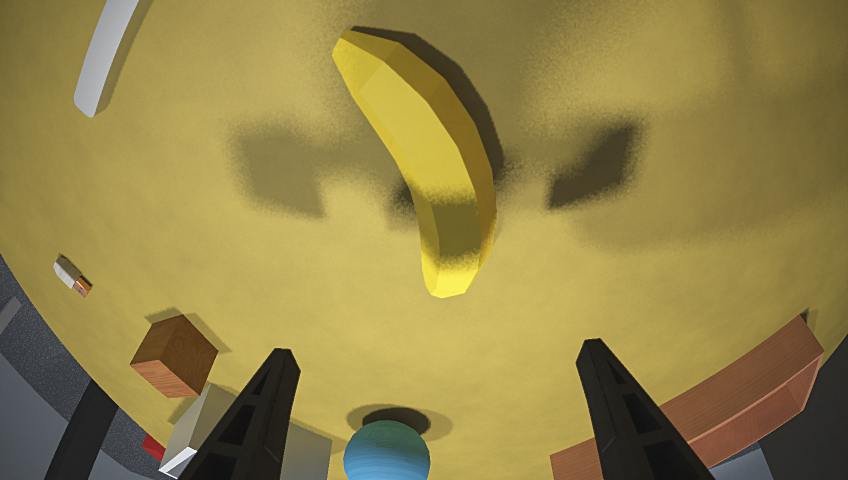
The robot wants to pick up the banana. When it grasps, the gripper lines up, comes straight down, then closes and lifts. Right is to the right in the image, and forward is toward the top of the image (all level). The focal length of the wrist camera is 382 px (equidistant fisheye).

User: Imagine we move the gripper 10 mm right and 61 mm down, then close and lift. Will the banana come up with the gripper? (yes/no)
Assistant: yes

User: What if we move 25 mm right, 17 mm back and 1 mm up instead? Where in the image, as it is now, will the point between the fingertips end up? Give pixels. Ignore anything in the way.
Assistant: (509, 390)

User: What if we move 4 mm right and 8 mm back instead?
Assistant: (450, 376)

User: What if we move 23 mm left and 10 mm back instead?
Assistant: (364, 377)

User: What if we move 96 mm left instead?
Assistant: (166, 342)

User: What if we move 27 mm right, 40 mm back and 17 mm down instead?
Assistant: (499, 381)

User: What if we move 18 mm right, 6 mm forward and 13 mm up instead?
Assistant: (503, 385)

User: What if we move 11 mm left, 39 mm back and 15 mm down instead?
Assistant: (406, 385)
